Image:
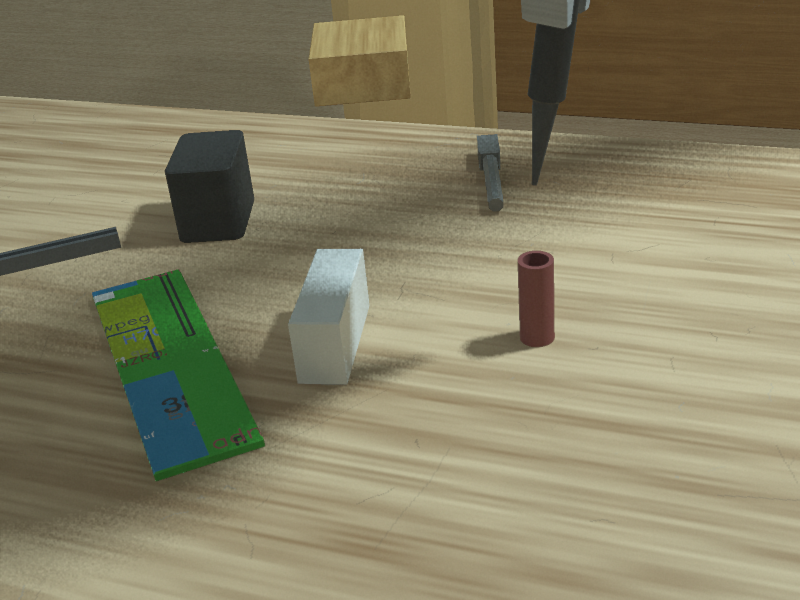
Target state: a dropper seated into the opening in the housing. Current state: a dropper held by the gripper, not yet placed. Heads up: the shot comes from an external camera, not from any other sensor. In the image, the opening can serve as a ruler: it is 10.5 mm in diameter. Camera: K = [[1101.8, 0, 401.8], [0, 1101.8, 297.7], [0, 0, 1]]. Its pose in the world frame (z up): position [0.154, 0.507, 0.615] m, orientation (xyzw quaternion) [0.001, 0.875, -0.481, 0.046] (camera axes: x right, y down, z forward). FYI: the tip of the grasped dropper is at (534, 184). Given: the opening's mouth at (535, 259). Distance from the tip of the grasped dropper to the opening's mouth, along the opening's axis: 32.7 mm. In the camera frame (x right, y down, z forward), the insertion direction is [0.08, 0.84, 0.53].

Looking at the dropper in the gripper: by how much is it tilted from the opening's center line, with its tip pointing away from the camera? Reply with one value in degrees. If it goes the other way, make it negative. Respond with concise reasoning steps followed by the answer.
Tip at (534, 184)
50 mm back along its center line: (552, 55)
If it were straight, that would be at (531, 56)
The difference has a component of 1.1 px away from the camera
At about 1.01 px/mm, that's 1.1 / 1.01 = 1.1 mm
Its upper end leans asin(1.1 / 50) = 1° that way, so its tip points towards the camera
Answer: -1

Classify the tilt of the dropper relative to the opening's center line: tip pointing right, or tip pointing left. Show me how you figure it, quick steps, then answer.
Tip at (534, 184)
50 mm back along its center line: (552, 55)
If it were straight, that would be at (531, 56)
The difference has a component of 20.3 px right
At about 2.88 px/mm, that's 20.3 / 2.88 = 7.0 mm
Its upper end leans asin(7.0 / 50) = 8° that way, so its tip points left
Answer: left

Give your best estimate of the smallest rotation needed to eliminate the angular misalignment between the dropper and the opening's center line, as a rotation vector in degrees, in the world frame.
[-1, 8, 0]

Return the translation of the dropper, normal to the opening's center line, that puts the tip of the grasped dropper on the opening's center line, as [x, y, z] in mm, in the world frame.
[0.1, 0.0, 0.0]

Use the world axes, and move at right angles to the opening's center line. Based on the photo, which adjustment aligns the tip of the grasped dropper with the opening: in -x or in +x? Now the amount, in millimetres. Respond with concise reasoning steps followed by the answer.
Move right ≈ -0.1 mm, along [-1.00, 0.05, 0.00]
Move away from the camera ≈ 0.0 mm, along [-0.05, -1.00, 0.00]
x: -0.1 × -1.0 + 0.0 × -0.05 = 0.1 mm
Answer: +x, 0.1 mm
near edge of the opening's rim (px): (535, 266)
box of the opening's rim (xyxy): [522, 252, 549, 266]
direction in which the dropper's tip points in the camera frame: [-0.06, 0.85, 0.53]
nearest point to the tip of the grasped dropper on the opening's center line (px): (534, 184)
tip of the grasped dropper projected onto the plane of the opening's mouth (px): (535, 259)
